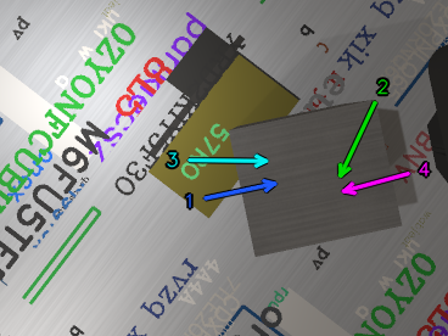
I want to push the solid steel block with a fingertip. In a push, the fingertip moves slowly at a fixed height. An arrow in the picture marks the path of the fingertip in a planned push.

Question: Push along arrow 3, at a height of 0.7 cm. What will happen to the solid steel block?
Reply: It slides along with almost no turn.
